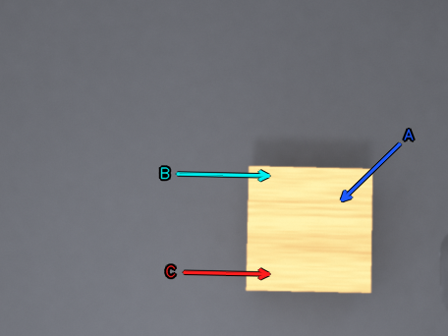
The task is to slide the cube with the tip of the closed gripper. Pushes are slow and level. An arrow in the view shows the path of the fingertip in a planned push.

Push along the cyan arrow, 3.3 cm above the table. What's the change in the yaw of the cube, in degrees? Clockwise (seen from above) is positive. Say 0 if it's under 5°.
21
